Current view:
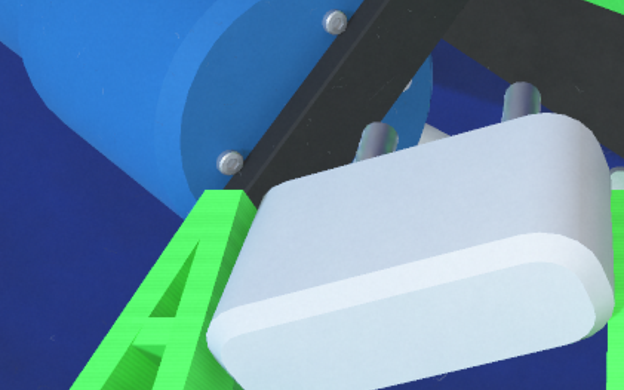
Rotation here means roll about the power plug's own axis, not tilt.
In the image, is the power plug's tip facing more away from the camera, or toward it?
away
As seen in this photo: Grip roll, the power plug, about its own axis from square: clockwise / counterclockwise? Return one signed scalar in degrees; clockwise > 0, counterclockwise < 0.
-16.2
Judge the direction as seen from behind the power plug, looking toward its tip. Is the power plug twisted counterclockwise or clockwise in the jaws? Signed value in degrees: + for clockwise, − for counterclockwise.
-16.2
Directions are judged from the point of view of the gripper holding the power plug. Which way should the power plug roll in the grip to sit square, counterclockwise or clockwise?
clockwise
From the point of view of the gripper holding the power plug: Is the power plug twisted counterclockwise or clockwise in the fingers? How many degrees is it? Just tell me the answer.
counterclockwise, 16.2 degrees
